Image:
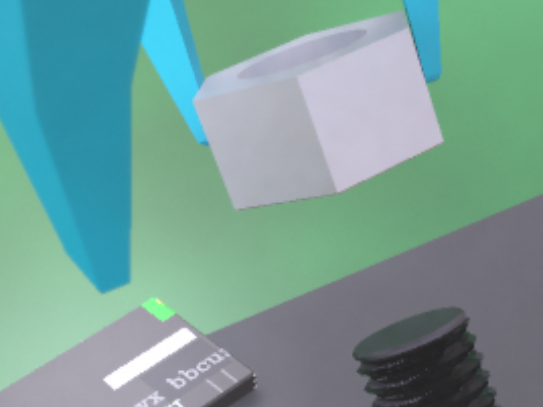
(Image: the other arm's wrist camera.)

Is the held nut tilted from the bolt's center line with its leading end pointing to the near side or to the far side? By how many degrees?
Far side, 10°
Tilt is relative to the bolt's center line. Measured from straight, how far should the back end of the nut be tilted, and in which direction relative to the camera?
10°, away from the camera
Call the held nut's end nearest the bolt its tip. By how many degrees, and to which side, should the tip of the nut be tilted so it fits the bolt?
2° to the right
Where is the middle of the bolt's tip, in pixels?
[407, 329]
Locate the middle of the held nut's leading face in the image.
[339, 161]
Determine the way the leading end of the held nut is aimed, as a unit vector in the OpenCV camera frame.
[0.31, 0.87, 0.39]
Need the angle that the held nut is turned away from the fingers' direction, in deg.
15°
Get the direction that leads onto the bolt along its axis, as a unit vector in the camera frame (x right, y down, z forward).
[0.36, 0.91, 0.22]
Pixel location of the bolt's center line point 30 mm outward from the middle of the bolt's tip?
[350, 181]
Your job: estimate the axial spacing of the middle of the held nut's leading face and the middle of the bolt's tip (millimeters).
34.3 mm
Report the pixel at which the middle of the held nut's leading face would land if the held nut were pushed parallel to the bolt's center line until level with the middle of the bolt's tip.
[405, 332]
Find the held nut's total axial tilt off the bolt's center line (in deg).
10°
